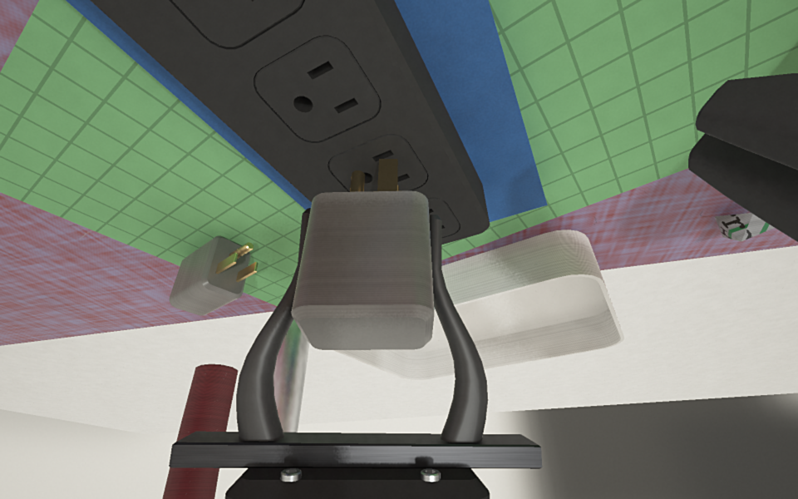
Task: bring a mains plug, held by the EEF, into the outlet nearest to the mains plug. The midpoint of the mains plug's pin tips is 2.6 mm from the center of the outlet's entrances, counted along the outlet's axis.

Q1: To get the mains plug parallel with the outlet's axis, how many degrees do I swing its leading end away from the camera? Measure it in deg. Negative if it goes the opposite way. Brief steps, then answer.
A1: If it were straight, the mains plug would be seen about 46° from end-on
It's seen about 43° from end-on
Its rear end leans 46 - 43 = 3° nearer to the camera, so its leading end points further from the camera
=> -3
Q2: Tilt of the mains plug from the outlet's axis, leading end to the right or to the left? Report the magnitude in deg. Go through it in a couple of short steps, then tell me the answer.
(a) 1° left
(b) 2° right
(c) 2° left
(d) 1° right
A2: Leading end at (375,174)
50 mm back along its center line: (367,300)
If it were straight, that would be at (372,303)
The difference has a component of 4.9 px to the left
At about 3.6 px/mm, that's 4.9 / 3.6 = 1.4 mm
Its rear end leans asin(1.4 / 50) = 2° that way, so its leading end points to the right
=> b
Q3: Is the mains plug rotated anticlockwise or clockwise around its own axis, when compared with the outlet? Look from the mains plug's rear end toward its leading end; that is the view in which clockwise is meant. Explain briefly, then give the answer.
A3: Across its leading end, its midline runs from (351,174) to (398,173)
Matched to the outlet, that would run from (355,181) to (395,166)
So it's rolled about 25° clockwise
=> Clockwise
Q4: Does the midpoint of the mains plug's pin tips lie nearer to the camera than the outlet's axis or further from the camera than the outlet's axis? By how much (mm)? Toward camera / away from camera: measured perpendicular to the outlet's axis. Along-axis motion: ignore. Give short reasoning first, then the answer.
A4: Leading end at (375,174), outlet at (379,172)
Gap along the axis ≈ 2.6 mm
Pushed straight in, it lands at (375,168)
Its miss has a component of 3.9 px nearer to the camera
Scale that way ≈ 2.01 px/mm
Offset = 3.9 / 2.01 = 1.9 mm
=> Nearer, 1.9 mm
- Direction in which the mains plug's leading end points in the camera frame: [0.01, -0.81, 0.58]
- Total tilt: 3°
